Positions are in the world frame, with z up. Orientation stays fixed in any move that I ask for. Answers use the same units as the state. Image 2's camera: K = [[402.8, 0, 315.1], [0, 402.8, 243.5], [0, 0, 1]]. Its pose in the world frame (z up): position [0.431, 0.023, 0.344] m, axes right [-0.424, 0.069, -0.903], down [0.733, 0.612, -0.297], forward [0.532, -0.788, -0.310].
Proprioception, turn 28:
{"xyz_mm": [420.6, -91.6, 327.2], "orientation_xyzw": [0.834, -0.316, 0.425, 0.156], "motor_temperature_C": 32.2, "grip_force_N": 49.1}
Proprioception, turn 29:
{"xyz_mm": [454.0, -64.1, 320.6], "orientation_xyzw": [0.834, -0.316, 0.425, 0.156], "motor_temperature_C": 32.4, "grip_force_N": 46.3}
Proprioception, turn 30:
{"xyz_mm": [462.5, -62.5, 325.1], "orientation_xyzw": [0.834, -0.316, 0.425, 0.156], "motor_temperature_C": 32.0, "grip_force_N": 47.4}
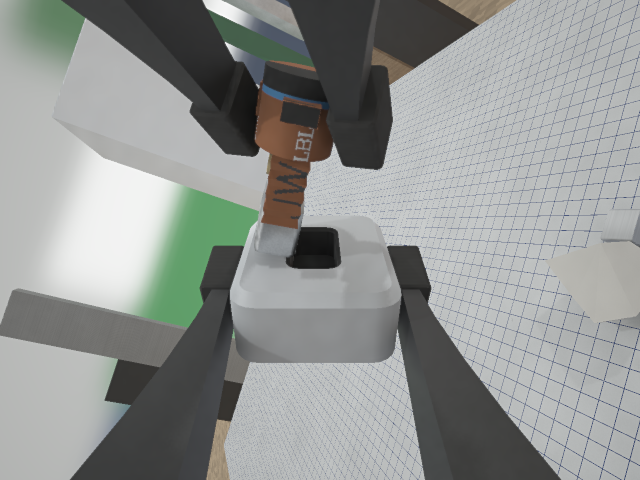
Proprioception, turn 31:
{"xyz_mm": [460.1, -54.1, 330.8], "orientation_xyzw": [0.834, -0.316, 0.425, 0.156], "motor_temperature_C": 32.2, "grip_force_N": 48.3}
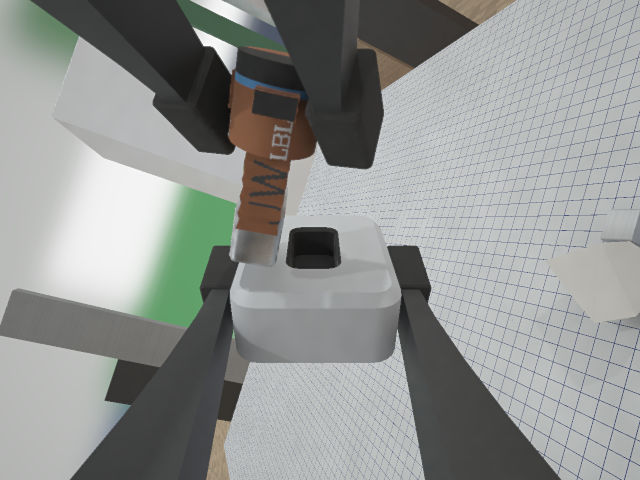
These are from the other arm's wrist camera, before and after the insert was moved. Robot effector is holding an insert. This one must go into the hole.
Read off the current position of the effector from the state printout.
[460.1, -54.1, 330.8]
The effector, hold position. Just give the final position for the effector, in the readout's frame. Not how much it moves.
[460.1, -54.1, 330.8]
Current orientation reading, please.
[0.834, -0.316, 0.425, 0.156]
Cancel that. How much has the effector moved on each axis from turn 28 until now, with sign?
[39.5, 37.5, 3.6]
